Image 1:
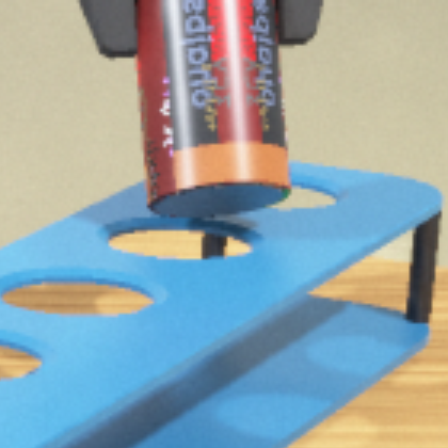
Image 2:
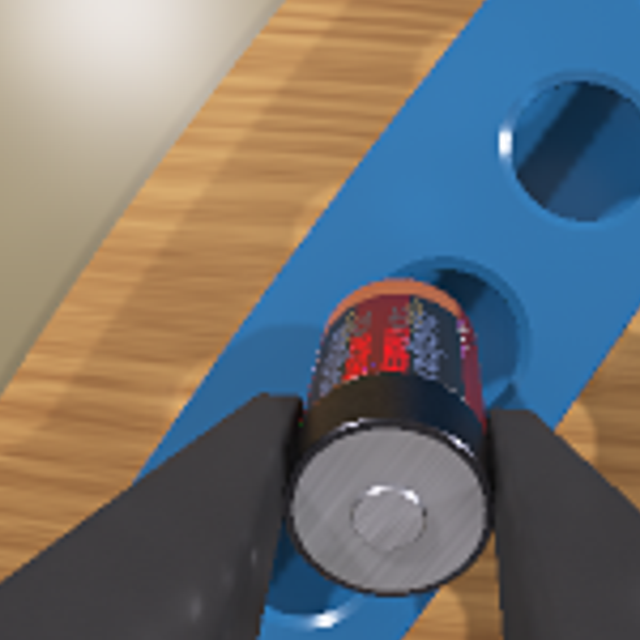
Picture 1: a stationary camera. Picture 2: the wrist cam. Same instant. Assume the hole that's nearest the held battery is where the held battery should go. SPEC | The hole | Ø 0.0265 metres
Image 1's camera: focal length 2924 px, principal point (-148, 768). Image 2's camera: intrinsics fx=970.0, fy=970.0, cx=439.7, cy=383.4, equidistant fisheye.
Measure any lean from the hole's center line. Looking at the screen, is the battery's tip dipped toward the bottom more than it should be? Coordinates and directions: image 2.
No
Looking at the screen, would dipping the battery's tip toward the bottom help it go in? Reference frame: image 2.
Yes
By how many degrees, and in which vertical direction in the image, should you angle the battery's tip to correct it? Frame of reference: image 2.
28° down
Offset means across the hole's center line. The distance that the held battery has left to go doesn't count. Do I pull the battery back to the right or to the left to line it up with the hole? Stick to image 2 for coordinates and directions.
right
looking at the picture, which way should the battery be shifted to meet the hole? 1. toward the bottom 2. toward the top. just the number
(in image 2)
2
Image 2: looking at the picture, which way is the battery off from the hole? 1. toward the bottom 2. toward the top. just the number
1
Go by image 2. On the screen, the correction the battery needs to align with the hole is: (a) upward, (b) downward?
(a) upward
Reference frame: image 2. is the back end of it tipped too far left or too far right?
right
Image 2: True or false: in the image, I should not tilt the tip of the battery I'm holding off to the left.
True
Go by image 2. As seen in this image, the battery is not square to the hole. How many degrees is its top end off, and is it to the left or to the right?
2 degrees, to the right
